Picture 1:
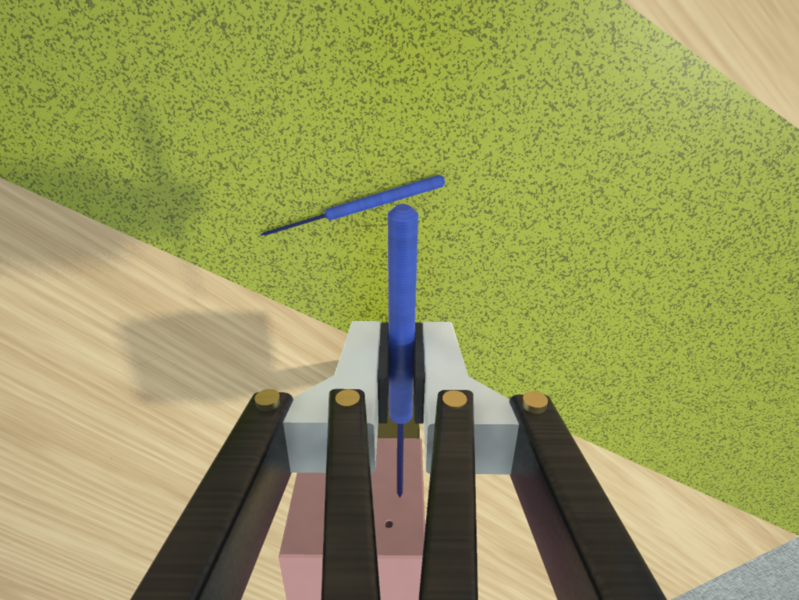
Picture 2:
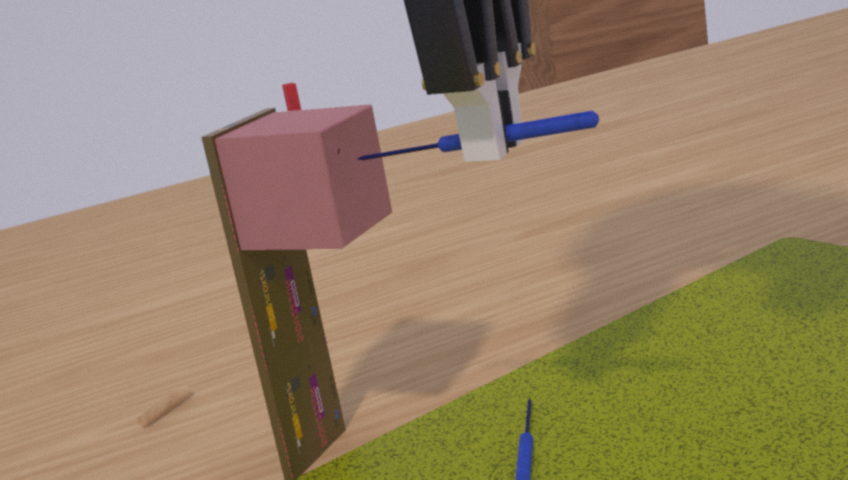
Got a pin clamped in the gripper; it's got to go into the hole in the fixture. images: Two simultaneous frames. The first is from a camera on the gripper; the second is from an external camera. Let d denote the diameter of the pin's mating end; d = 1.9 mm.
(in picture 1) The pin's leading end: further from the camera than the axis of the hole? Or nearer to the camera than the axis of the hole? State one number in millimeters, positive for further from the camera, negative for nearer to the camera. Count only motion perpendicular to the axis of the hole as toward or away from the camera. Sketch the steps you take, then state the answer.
Picture 1: leading end at x=399, y=497, hole at x=389, y=523
Picture 2: leading end at x=356, y=159, hole at x=339, y=151
Let g be the gap along the axis, d the offset away from picture 1's camera, and s the offset to the right in picture 1
s ≈ 3.3 mm
In picture 1 it looks 7.3 mm out along the axis: 0.58 g + 0.81 d - 0.01 s = 7.3
In picture 2 it looks 6.4 mm out along the axis: 0.85 g + 0.14 d - 0.51 s = 6.4
Solving: g = 9.1 mm, d = 2.5 mm
Answer: 2.5

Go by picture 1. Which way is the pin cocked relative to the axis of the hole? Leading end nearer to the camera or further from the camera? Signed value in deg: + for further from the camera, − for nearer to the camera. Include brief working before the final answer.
If it were straight, the pin would be seen about 38° from end-on
It's seen about 32° from end-on
Its tail end leans 38 - 32 = 6° nearer to the camera, so its leading end points further from the camera
Answer: 6
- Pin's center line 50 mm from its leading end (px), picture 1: x=401, y=381
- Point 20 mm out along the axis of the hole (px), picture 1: x=388, y=480
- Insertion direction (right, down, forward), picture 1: [0.00, 0.85, 0.52]
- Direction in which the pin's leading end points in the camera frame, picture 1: [-0.01, 0.80, 0.60]
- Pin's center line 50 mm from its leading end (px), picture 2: x=473, y=139
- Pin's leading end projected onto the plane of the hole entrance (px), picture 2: x=336, y=160
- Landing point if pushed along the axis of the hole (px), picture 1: x=399, y=516
